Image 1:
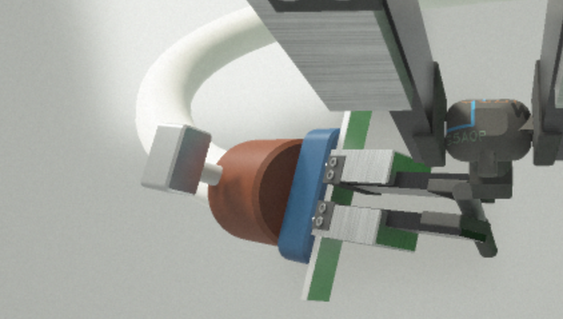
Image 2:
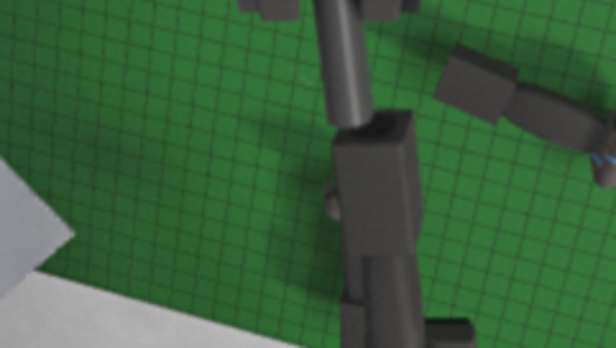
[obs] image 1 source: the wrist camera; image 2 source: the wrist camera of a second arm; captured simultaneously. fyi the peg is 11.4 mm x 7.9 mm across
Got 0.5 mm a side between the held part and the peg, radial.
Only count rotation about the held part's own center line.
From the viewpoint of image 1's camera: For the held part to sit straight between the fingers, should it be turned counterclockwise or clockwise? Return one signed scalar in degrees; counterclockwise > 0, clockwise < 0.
0
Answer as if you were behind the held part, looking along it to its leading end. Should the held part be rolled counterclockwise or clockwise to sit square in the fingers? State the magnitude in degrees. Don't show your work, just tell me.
0 deg
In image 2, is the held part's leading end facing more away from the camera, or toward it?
Toward
